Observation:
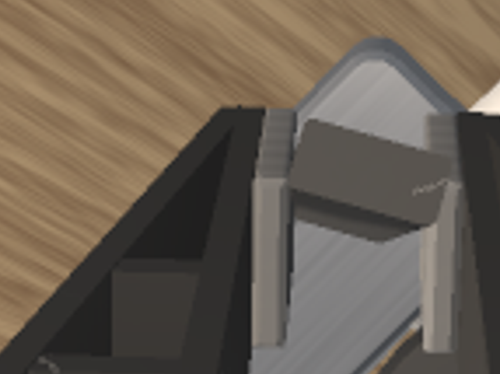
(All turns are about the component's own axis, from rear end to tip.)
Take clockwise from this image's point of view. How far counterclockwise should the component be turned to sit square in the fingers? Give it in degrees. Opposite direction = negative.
14

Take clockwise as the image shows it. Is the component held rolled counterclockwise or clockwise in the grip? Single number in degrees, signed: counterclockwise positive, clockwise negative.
-14
